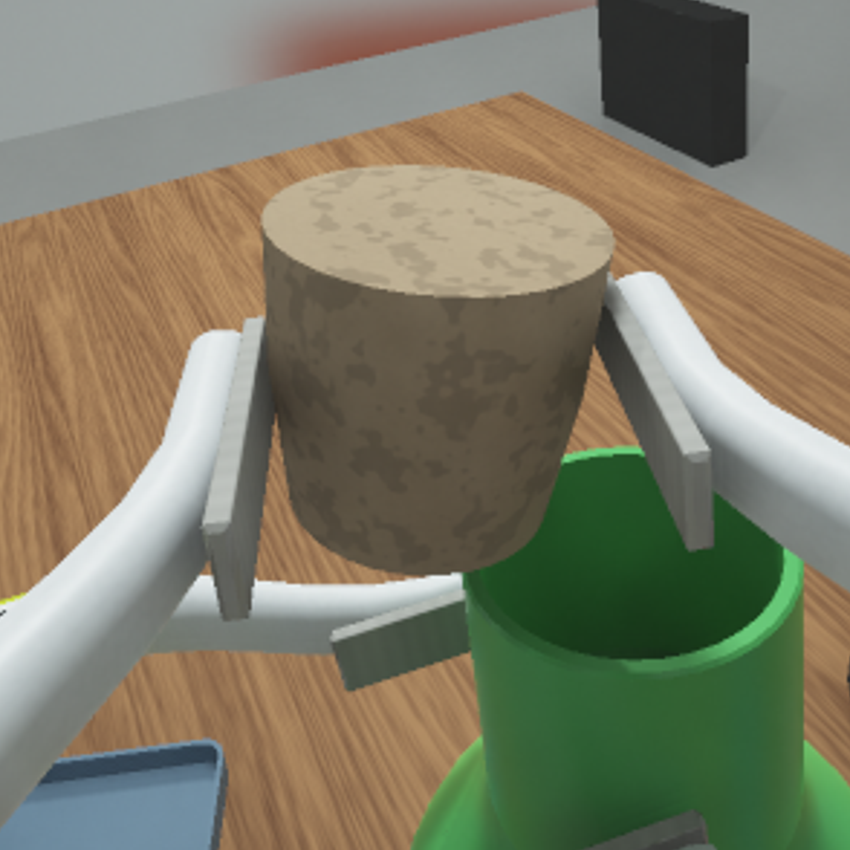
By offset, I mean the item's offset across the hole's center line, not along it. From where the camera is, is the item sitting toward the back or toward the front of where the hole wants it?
front
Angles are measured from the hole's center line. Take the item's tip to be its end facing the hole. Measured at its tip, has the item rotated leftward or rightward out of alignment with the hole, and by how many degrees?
Leftward, 11°
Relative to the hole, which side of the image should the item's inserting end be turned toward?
Right
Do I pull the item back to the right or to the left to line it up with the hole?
right
